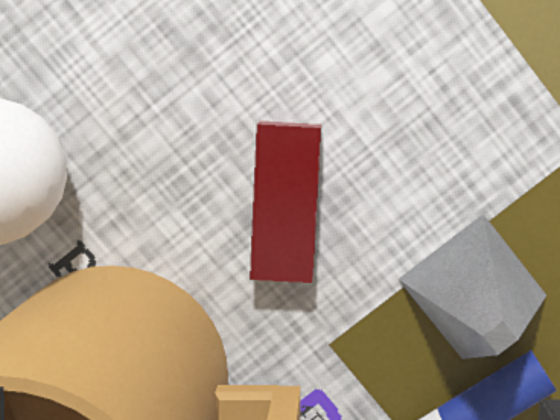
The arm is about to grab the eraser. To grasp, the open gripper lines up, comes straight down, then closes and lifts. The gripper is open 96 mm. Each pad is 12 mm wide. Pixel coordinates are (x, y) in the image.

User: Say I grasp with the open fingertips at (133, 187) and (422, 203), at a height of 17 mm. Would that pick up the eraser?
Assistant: No
